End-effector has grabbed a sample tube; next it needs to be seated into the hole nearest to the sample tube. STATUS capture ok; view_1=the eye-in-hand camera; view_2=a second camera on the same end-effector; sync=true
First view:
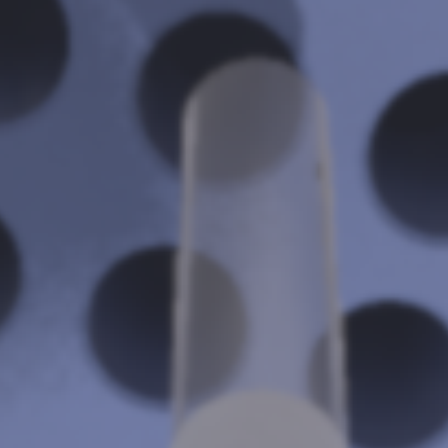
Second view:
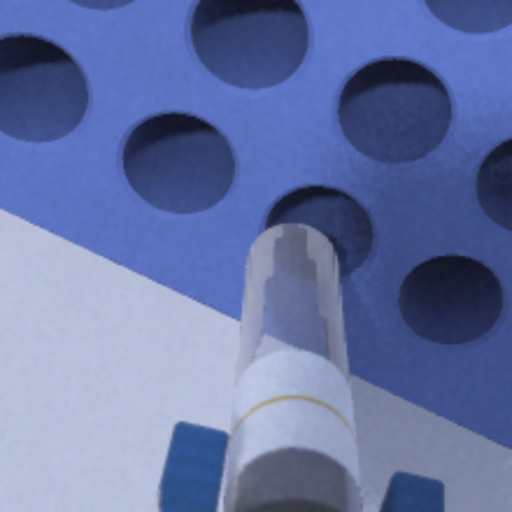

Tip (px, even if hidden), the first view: (256, 122)
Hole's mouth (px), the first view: (220, 99)
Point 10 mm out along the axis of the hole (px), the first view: (219, 122)
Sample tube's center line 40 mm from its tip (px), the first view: (258, 377)
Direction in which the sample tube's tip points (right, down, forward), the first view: [0.00, -0.66, 0.75]
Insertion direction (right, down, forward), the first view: [0.00, -0.45, 0.89]
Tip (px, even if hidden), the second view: (292, 265)
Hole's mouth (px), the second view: (318, 237)
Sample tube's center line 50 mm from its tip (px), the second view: (292, 401)
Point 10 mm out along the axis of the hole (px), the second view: (314, 274)
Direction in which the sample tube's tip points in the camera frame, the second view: [-0.09, -0.37, 0.92]
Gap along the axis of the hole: 9.3 mm
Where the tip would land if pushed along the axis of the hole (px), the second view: (296, 231)
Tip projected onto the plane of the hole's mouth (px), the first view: (256, 100)

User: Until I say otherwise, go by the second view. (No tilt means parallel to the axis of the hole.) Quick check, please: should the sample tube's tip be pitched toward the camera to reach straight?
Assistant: Yes

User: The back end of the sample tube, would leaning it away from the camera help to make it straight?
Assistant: Yes

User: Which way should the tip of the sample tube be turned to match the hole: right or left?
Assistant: Right

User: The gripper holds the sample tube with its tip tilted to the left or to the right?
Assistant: The tip is tilted to the left.

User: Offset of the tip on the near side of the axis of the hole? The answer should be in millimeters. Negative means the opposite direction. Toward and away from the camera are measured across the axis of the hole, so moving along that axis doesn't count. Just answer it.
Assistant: 0.6

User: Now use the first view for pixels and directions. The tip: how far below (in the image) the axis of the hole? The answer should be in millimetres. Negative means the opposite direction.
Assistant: 0.1
